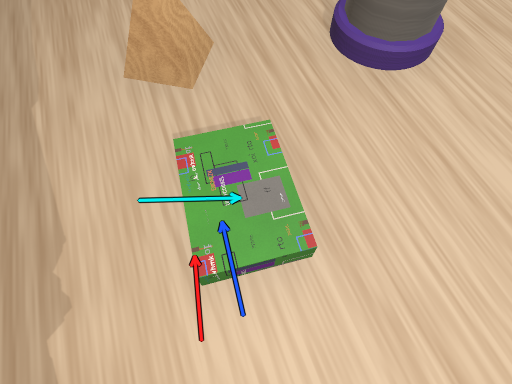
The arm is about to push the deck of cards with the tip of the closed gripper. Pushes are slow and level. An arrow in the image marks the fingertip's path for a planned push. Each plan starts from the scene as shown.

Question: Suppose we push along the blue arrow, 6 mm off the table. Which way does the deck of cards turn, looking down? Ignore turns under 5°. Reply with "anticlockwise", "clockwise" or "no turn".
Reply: clockwise

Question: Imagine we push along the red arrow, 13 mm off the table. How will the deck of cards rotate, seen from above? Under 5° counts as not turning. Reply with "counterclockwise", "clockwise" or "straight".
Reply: clockwise
